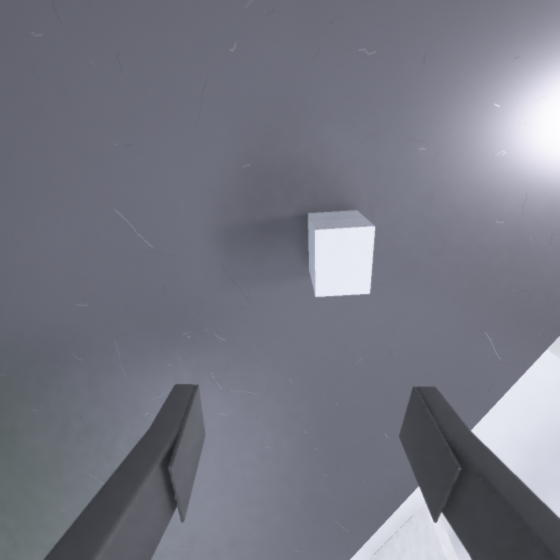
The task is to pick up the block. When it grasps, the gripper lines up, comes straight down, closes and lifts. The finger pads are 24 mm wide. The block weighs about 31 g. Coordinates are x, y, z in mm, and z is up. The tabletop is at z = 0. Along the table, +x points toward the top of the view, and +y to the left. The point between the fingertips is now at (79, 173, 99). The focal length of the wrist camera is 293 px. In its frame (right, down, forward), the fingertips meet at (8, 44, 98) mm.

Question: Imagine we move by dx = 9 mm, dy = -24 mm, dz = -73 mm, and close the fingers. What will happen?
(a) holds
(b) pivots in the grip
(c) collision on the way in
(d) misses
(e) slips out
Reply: a

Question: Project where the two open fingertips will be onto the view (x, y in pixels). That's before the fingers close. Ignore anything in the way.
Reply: (276, 288) and (400, 289)

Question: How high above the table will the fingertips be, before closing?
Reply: 26 mm

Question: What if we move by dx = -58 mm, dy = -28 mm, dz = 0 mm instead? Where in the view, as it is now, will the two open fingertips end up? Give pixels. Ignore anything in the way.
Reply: (284, 509) and (444, 510)

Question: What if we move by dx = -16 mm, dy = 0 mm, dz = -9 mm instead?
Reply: (212, 421) and (388, 422)

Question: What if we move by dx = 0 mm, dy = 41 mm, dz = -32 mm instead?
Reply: (124, 349) and (281, 351)

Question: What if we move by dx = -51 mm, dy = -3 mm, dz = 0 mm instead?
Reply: (224, 499) and (390, 500)
